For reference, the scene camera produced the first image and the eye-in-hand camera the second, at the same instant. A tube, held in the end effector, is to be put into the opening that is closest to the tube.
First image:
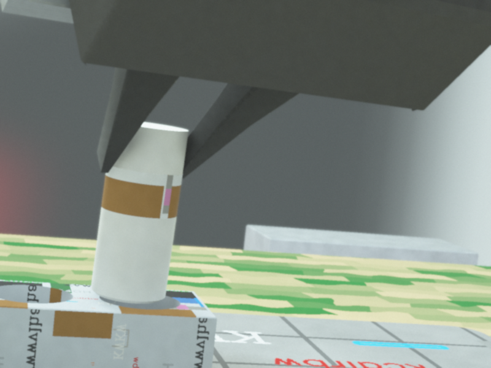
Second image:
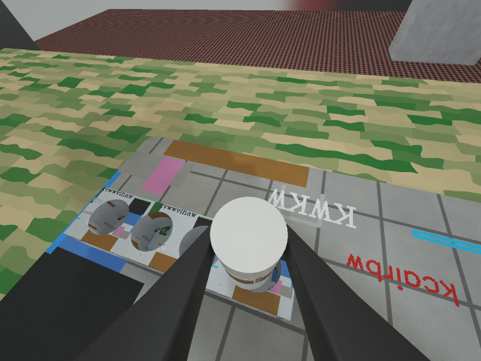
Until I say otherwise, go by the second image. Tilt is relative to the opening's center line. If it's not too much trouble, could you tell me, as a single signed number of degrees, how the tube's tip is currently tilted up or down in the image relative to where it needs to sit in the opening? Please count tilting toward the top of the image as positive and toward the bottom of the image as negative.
+2°
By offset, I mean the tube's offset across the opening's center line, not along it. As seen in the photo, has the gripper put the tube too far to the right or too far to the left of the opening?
It has put it too far to the left.
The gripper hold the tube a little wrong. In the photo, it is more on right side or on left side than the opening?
Left side
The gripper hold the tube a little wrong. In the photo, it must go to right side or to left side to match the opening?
Right side
